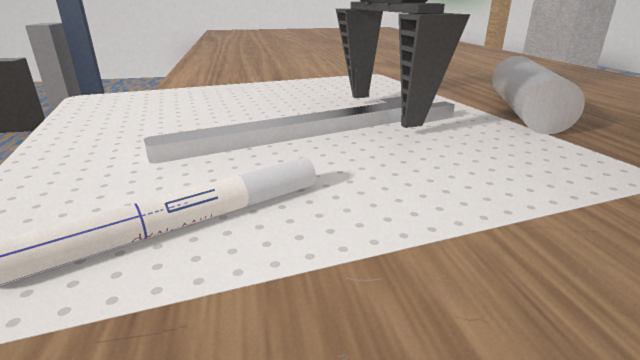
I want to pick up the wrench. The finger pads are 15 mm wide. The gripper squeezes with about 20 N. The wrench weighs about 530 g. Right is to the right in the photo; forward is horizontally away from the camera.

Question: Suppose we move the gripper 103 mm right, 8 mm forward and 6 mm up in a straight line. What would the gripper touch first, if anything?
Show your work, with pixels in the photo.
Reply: Path of the gripper's tip: (383, 109) to (500, 99)
Height above the table: 7 mm to 14 mm
After 75 mm, a finger hits the steel rod at (524, 101).
Answer: The steel rod
